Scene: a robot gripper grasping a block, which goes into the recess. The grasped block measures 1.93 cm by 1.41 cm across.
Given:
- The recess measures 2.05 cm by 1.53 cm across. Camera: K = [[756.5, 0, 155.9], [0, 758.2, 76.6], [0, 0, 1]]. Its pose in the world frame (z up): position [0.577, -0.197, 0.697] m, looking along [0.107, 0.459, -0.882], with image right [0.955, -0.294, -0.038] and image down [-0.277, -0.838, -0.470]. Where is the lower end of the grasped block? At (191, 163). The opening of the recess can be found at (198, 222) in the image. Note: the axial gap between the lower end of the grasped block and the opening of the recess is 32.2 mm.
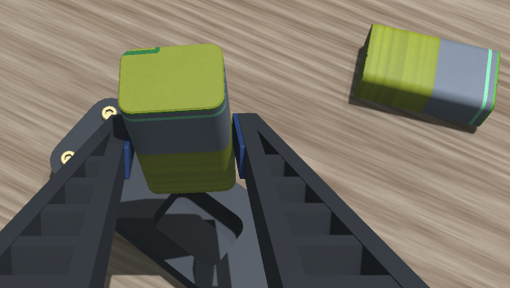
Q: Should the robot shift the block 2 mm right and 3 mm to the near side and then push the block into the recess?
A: No. Swing the block's rear end 6° right and 5° to the near side, pivoting on its tip. Roll it 38° clockwise, as seen from its rear end. Then make that move, and push it straight in.
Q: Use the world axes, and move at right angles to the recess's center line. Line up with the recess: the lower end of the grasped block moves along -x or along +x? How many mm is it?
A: +x, 1 mm
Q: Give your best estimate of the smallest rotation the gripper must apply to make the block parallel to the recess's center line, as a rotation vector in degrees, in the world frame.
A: [7, 4, 0]
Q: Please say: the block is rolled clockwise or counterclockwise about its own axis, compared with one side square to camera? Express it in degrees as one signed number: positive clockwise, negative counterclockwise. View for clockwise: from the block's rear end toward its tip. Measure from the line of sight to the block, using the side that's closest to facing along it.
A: 12
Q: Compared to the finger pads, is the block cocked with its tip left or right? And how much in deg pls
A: Right, 6°
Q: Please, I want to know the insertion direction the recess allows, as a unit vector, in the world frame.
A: [0.00, 0.00, -1.00]
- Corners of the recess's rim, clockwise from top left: (184, 177), (248, 223), (212, 271), (148, 221)
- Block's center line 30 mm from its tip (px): (174, 91)
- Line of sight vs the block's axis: 27°
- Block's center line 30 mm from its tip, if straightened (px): (191, 103)
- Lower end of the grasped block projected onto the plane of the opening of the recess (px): (190, 210)
